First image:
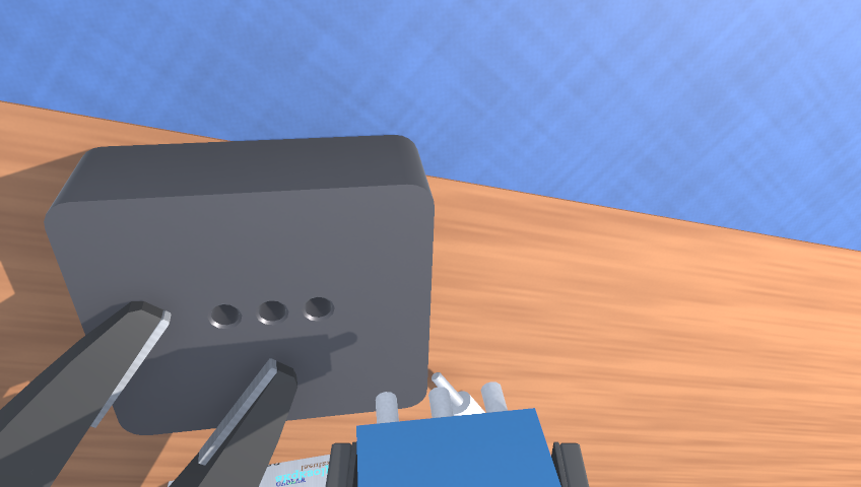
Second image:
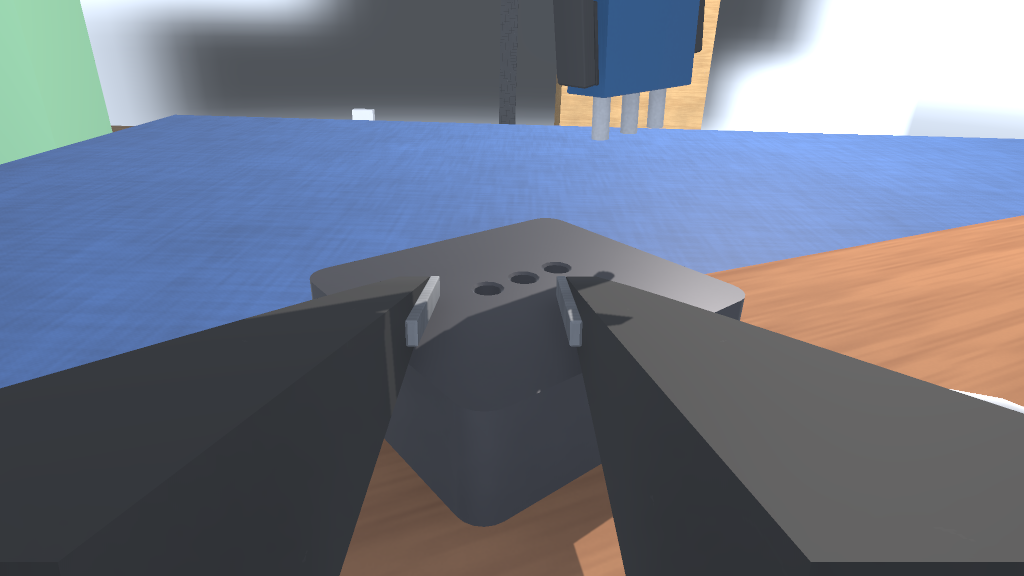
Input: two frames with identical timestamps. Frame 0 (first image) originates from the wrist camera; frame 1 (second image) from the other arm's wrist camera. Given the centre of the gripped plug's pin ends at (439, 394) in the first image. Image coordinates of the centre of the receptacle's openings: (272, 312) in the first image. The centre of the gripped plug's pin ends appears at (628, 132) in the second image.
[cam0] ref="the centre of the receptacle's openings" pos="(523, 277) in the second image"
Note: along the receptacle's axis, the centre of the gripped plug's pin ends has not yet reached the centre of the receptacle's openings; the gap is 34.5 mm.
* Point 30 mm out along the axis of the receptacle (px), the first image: (266, 400)
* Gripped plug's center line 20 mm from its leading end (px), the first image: (452, 469)
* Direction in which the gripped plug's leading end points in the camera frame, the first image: [-0.12, -0.55, 0.82]
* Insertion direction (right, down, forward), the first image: [-0.16, -0.57, 0.81]
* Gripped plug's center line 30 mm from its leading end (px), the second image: (636, 16)
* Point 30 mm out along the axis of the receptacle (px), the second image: (527, 166)
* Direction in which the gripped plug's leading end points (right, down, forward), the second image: [0.02, 0.90, 0.43]
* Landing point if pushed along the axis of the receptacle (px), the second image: (616, 246)
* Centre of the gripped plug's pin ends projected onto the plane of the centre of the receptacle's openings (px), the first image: (417, 296)
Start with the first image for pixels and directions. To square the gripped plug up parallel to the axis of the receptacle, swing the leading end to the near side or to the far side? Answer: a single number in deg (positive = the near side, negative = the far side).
+1
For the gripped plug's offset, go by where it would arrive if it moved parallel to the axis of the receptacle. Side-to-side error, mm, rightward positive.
38.6 mm
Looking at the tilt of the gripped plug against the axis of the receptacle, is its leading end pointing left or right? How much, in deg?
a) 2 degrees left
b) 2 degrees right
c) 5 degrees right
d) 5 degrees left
b
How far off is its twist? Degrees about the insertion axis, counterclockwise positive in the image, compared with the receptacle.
+2
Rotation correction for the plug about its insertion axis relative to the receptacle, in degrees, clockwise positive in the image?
+2
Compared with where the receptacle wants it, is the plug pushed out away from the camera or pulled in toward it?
Pulled in
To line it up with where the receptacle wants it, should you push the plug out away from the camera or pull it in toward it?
Push out
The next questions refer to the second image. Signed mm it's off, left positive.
-25.9 mm
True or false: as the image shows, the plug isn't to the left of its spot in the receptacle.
True
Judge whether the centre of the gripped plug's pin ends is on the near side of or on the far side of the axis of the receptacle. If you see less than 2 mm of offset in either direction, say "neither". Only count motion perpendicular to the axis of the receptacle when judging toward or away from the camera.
Far side
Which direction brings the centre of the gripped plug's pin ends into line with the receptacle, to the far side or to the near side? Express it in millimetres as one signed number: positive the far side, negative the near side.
-28.6
